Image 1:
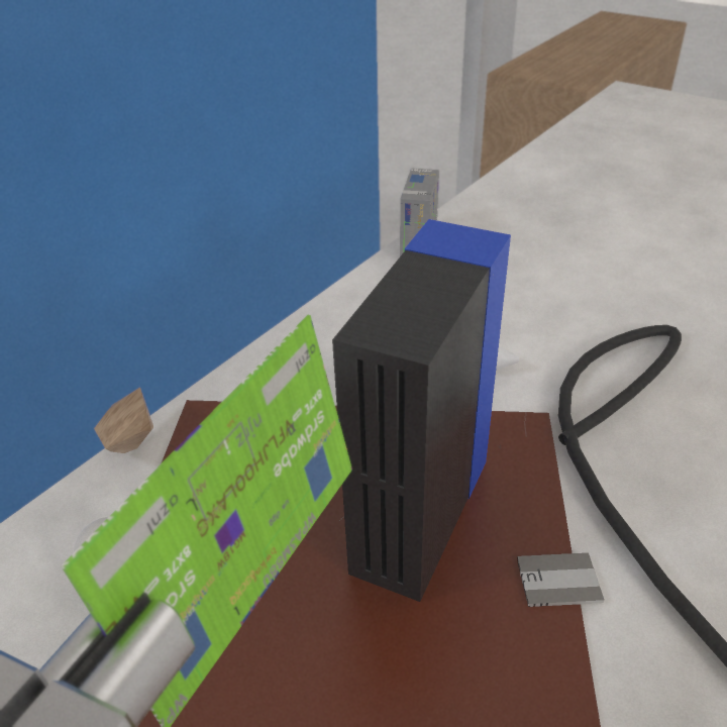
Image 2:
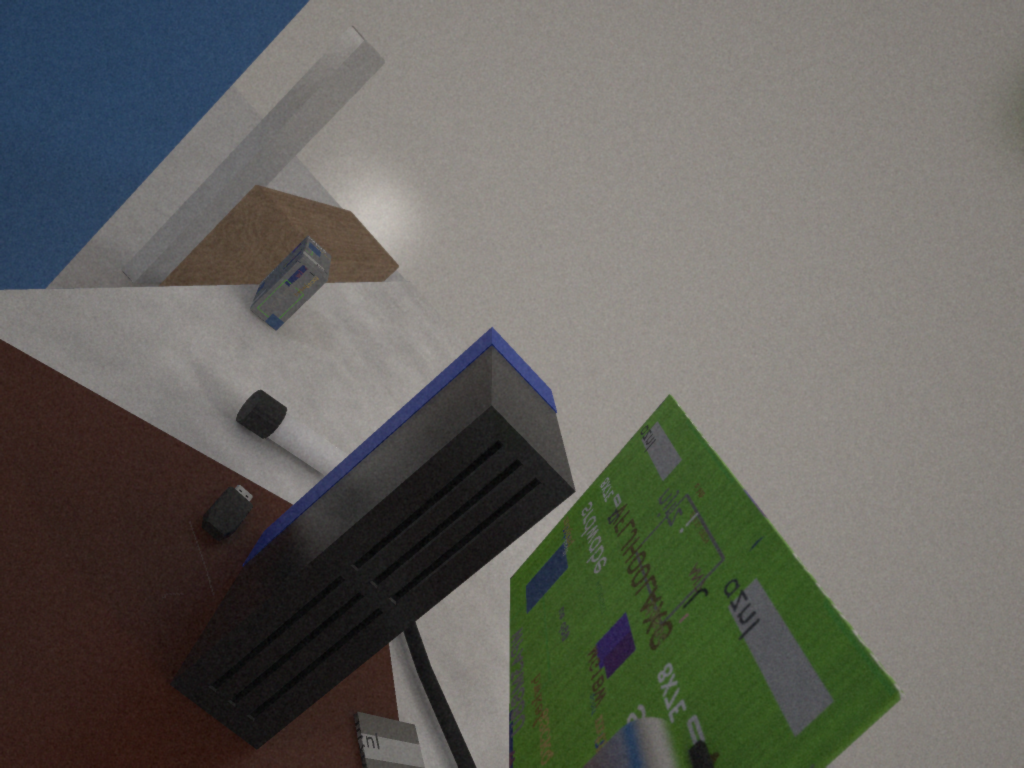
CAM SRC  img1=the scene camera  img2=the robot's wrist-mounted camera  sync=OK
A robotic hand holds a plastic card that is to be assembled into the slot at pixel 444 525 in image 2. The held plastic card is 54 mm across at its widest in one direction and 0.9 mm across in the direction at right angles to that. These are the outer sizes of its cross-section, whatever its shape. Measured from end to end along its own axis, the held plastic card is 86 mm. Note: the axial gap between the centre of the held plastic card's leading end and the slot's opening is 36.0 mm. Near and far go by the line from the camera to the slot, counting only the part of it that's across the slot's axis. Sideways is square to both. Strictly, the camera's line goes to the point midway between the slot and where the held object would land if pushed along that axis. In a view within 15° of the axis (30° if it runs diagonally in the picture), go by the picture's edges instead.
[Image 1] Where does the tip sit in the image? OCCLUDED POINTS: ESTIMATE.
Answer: (331, 397)
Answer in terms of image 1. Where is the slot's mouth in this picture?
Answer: (381, 427)
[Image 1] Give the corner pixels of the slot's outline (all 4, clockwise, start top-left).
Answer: (377, 366), (382, 367), (384, 480), (379, 479)
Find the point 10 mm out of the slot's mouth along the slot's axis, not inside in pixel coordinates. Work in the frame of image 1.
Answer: (369, 446)
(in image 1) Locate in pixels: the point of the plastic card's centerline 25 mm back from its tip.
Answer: (283, 456)
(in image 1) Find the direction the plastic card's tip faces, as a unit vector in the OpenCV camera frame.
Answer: [0.46, -0.57, 0.68]
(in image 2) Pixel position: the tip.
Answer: (587, 490)
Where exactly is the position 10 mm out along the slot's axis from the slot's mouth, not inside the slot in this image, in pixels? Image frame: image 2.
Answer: (442, 544)
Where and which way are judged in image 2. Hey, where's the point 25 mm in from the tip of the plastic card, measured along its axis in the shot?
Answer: (603, 550)
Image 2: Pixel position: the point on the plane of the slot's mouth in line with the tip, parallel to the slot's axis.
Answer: (569, 429)
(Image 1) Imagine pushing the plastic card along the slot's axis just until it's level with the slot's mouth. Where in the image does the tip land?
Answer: (384, 326)
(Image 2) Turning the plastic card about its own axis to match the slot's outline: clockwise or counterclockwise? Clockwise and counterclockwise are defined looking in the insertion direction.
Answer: clockwise
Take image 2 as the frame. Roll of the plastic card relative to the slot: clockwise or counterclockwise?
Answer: counterclockwise
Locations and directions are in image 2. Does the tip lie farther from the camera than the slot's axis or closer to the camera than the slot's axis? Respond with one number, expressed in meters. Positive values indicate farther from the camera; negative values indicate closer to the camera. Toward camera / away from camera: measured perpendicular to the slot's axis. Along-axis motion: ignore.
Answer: -0.027
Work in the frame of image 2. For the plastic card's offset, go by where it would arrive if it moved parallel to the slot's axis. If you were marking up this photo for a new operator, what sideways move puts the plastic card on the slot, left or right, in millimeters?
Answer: Left, 35 mm
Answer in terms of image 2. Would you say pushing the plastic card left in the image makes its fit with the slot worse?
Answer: No
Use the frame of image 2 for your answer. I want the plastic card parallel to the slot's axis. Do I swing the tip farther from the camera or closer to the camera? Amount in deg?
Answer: 2° closer
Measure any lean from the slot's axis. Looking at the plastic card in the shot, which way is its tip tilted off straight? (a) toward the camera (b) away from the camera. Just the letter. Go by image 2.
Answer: b
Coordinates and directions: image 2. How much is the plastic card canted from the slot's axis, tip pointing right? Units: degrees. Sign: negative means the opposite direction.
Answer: 1
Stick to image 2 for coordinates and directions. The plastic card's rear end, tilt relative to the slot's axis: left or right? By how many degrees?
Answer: 1° left
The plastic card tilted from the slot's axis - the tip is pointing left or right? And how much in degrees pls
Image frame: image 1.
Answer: 2° right
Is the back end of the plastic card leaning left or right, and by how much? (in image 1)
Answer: Left, 2°
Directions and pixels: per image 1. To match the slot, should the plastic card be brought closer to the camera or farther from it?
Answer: Farther
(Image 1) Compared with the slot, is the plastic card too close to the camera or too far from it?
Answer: Too close
